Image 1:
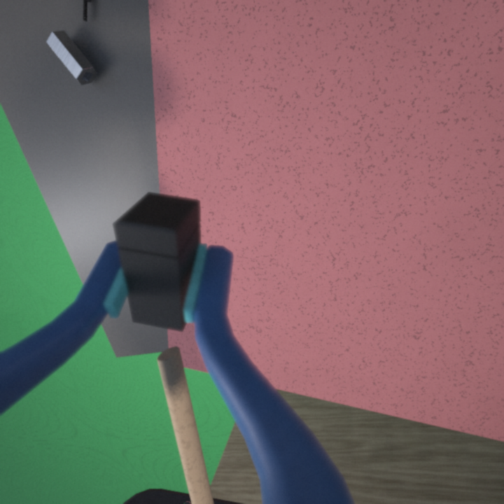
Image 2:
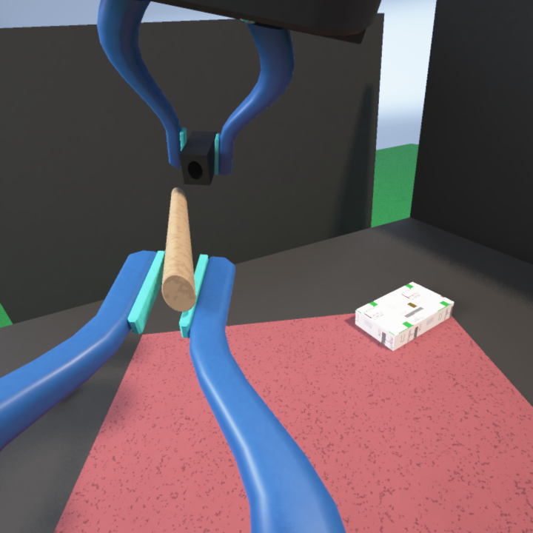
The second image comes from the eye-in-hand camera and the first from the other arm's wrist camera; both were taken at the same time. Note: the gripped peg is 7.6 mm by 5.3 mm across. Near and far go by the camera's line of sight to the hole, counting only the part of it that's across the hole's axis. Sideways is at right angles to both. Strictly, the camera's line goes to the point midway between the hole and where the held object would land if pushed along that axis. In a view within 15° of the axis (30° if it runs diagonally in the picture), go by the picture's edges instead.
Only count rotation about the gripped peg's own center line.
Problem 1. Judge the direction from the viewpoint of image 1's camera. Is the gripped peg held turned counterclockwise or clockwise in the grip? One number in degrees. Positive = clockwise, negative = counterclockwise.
20
